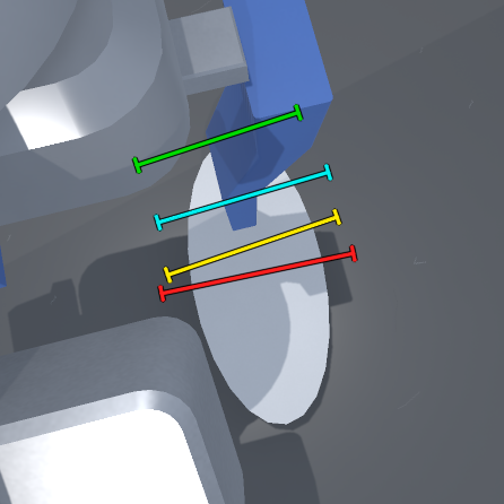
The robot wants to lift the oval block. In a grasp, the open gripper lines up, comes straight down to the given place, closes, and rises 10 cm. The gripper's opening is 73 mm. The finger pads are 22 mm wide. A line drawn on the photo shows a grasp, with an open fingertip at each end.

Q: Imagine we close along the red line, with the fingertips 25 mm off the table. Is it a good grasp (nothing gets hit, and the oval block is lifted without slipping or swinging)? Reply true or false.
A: false
